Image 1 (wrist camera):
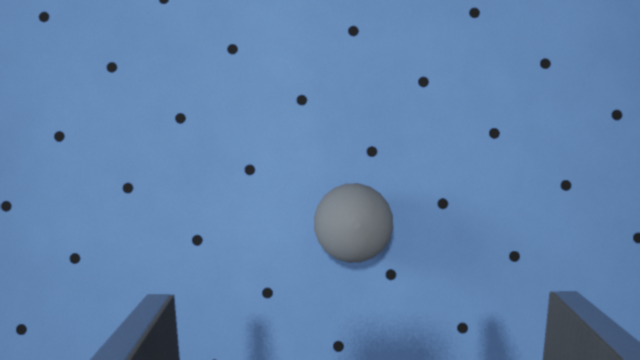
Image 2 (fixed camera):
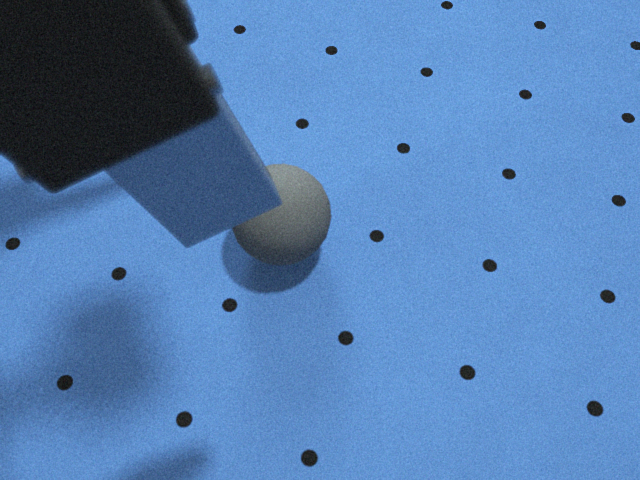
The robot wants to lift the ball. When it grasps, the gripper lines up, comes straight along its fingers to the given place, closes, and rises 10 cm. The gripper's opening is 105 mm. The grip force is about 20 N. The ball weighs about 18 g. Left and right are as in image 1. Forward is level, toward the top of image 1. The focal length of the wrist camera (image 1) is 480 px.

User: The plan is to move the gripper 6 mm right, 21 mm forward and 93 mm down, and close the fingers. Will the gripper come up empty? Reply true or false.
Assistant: false
